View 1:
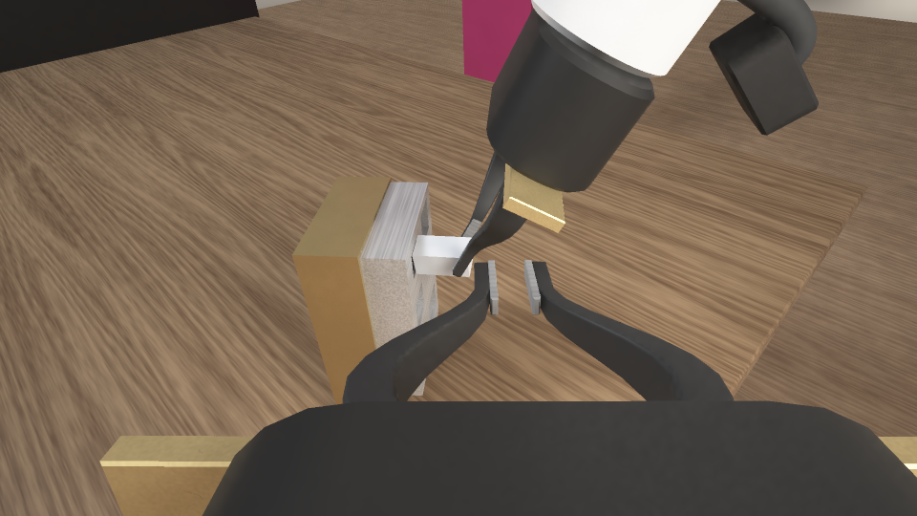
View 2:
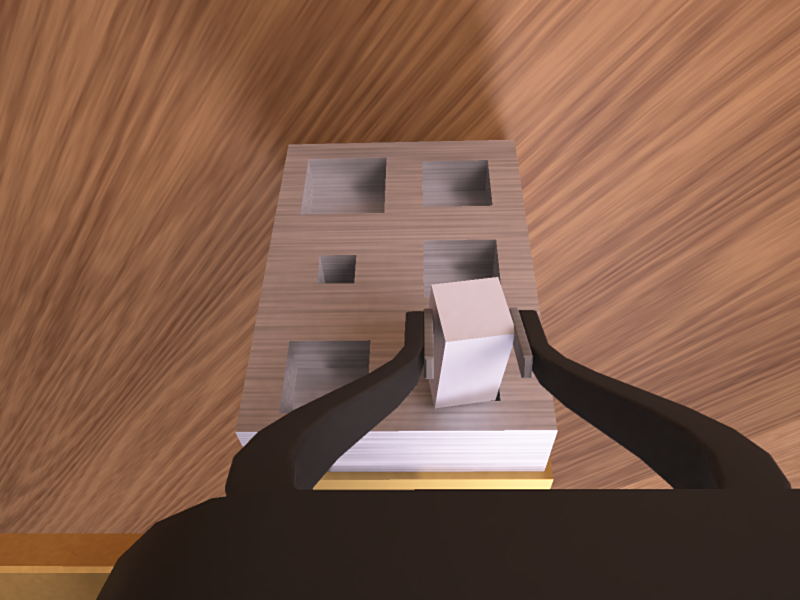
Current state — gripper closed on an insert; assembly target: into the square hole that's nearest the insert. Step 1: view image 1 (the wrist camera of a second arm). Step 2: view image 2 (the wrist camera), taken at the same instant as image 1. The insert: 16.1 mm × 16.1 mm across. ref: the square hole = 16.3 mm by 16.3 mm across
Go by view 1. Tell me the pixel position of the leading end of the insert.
(417, 254)
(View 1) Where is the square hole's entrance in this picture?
(415, 259)
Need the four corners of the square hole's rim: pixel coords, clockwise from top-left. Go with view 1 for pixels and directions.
(416, 239), (418, 261), (413, 278), (411, 256)
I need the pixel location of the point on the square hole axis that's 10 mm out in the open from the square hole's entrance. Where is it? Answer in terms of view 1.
(432, 259)
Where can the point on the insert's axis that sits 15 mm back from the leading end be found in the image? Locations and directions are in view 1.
(442, 255)
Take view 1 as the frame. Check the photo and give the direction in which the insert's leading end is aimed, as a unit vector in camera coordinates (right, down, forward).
[-0.98, -0.05, 0.18]
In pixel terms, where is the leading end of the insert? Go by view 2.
(458, 377)
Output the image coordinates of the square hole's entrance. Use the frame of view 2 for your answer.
(467, 374)
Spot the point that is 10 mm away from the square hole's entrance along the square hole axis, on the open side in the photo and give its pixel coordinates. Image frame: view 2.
(469, 353)
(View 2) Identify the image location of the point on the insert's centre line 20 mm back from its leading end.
(467, 336)
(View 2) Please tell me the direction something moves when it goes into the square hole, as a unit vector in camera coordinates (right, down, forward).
[0.04, 0.62, 0.79]
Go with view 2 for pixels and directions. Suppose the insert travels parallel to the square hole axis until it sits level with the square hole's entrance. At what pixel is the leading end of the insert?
(458, 379)
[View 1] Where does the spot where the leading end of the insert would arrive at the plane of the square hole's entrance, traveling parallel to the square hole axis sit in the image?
(415, 254)
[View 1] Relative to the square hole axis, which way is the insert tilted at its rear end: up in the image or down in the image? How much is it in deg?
1.2 degrees down
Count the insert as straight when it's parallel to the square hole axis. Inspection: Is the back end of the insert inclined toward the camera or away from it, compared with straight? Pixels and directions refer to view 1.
The back end is inclined 4.3° toward the camera.
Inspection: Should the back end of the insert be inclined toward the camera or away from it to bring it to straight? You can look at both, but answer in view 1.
The back end should be inclined 4.3° away from the camera.
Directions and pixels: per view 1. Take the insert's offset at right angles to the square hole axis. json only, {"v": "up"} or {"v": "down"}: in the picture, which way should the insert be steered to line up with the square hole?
{"v": "down"}
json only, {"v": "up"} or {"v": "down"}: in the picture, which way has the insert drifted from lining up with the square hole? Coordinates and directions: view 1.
{"v": "up"}
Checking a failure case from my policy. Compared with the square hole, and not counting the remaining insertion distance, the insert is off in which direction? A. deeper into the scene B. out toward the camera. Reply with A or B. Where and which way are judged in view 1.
A
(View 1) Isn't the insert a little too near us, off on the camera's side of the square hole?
No
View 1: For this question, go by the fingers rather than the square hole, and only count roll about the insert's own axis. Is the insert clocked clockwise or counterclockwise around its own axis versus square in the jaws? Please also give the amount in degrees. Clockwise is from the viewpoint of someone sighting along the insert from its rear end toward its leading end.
10.4 degrees counterclockwise
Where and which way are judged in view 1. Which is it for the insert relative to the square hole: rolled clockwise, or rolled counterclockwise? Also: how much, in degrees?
10.4 degrees counterclockwise
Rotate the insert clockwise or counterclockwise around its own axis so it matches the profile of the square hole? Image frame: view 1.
Clockwise
